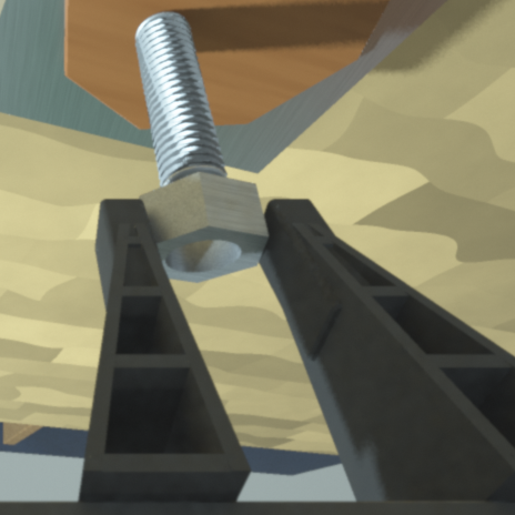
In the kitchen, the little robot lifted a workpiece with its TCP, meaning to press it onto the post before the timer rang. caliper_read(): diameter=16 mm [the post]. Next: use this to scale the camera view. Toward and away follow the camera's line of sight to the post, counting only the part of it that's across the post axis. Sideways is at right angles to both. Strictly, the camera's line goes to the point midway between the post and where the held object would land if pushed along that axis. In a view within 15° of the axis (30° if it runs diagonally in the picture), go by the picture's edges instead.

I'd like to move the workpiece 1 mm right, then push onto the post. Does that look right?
Not yet. Tilt the workpiece's back end 4° closer to the camera, pivoting on its leading end. Then make that move, and guide it straight on.
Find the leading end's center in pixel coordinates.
[193, 205]
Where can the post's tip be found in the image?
[194, 188]
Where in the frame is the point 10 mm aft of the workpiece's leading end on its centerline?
[200, 243]
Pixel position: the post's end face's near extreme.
[191, 170]
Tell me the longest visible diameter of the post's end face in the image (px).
63 px
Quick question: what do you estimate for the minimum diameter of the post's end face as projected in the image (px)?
35 px
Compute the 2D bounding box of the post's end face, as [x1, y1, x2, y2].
[164, 169, 226, 206]
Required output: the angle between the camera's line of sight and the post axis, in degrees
54°
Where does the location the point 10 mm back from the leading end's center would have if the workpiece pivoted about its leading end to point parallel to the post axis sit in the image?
[201, 241]
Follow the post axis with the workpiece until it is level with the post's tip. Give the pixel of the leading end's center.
[190, 189]
